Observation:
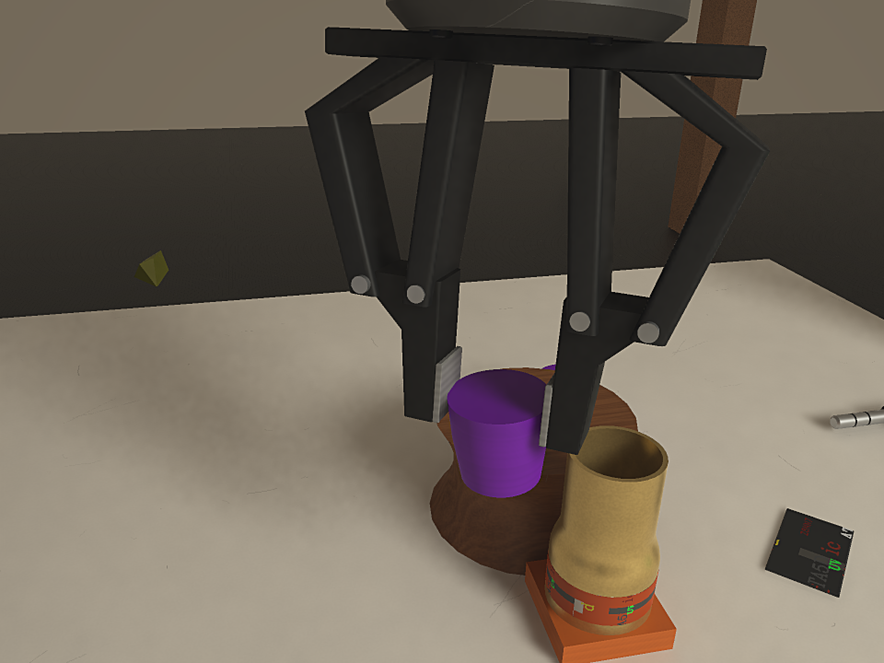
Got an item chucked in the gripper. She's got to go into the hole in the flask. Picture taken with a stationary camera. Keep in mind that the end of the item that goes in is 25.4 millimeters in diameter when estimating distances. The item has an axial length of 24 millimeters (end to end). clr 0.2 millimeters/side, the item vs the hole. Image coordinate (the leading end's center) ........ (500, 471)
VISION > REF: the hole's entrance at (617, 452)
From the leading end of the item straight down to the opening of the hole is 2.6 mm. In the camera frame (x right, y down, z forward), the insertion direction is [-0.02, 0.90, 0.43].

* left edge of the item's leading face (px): (461, 468)
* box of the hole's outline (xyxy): [573, 428, 662, 478]
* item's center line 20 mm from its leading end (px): (499, 409)
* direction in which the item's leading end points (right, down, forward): [0.05, 0.89, 0.45]
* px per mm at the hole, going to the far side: 1.9
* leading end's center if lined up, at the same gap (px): (618, 444)
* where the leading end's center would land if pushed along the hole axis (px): (500, 479)

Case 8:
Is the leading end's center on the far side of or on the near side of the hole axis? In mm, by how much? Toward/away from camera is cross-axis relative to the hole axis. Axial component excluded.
near side, 20.8 mm

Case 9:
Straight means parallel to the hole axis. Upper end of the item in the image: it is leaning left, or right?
left

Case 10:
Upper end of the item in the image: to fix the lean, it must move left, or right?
right

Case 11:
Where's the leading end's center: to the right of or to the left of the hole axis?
left

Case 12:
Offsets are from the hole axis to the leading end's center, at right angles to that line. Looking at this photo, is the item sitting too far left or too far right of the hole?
It's sitting too far left.

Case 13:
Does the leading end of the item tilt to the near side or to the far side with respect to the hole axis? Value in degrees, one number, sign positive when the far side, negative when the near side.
2
